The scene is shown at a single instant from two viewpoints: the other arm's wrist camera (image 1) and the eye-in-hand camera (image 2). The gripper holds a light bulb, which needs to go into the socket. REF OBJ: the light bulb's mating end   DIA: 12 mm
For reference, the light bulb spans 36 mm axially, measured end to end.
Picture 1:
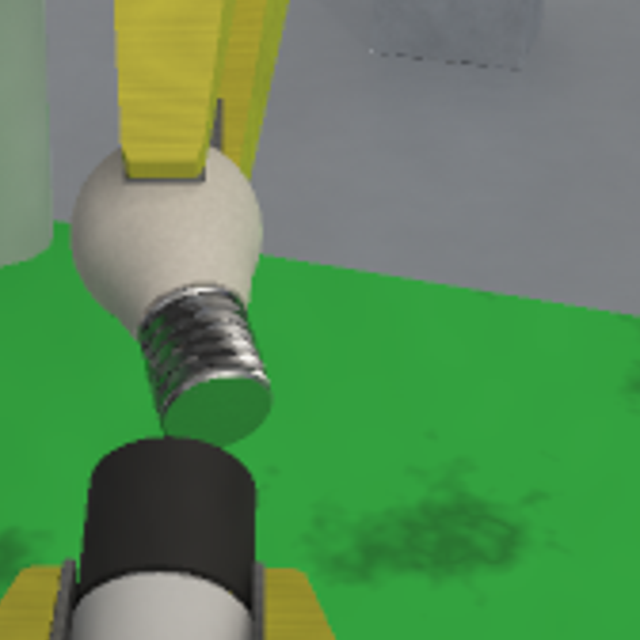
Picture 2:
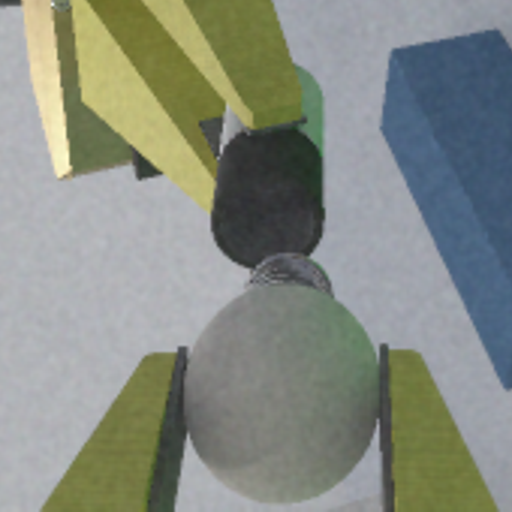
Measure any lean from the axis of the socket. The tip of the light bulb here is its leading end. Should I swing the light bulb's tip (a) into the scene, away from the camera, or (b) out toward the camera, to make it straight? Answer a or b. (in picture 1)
a

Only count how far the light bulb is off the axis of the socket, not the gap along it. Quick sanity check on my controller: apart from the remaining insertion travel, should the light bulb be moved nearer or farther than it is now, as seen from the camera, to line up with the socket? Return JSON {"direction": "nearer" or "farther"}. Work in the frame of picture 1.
{"direction": "nearer"}

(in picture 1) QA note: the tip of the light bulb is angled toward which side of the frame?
Right

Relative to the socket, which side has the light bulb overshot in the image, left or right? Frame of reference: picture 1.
Right

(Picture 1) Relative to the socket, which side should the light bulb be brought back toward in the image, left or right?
Left

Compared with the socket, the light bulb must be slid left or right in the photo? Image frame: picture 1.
Left
